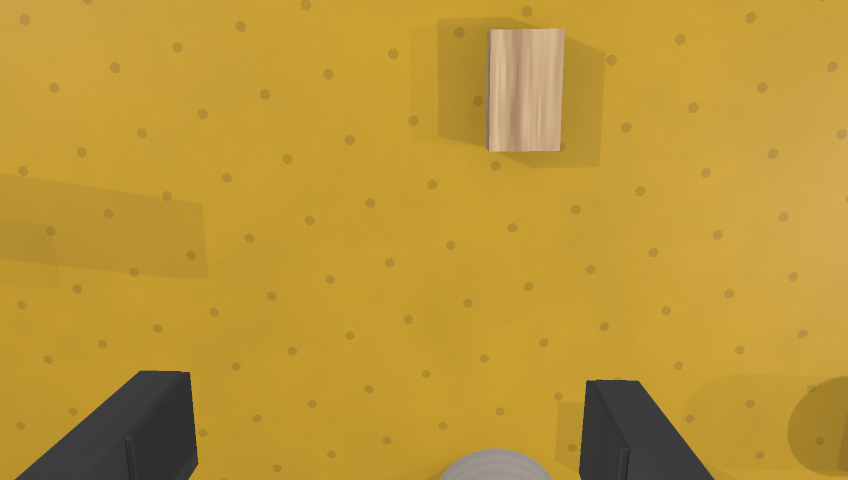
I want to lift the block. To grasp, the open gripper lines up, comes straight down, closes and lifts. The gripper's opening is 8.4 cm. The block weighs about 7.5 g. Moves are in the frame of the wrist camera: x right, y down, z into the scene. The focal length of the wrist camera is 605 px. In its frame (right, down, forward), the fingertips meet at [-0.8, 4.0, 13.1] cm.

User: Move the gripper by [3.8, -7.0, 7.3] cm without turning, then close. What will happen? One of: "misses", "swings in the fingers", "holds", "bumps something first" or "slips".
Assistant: holds

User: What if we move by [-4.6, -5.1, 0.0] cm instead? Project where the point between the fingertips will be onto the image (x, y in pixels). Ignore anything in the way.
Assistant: [175, 187]

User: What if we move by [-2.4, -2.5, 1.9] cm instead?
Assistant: [296, 299]
